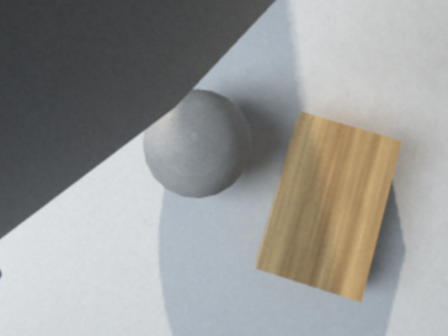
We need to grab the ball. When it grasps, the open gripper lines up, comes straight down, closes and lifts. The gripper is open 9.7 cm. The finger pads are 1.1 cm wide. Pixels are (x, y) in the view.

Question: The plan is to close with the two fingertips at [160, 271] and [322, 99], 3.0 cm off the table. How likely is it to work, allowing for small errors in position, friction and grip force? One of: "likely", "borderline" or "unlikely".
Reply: unlikely
